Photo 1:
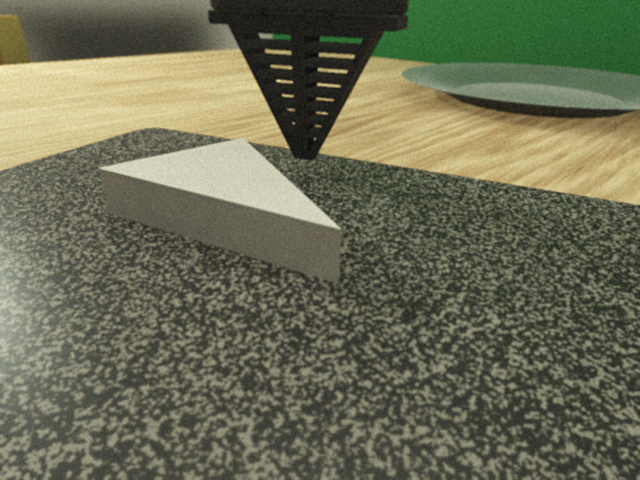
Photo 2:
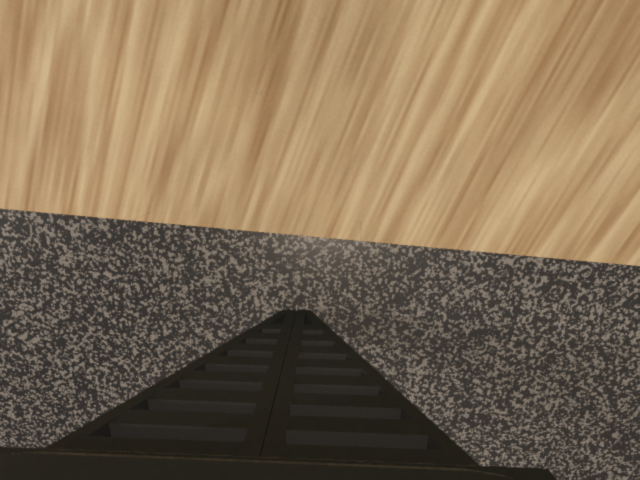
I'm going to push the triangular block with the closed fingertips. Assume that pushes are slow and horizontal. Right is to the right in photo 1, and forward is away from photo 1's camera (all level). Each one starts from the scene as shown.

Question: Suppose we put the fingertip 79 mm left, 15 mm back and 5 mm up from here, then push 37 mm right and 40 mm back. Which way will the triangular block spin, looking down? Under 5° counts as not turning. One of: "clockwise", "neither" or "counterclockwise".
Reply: neither

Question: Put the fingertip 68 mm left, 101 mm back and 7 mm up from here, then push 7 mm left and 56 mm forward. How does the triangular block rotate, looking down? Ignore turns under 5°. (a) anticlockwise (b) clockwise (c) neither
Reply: b

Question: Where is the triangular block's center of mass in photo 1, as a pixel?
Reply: [221, 194]
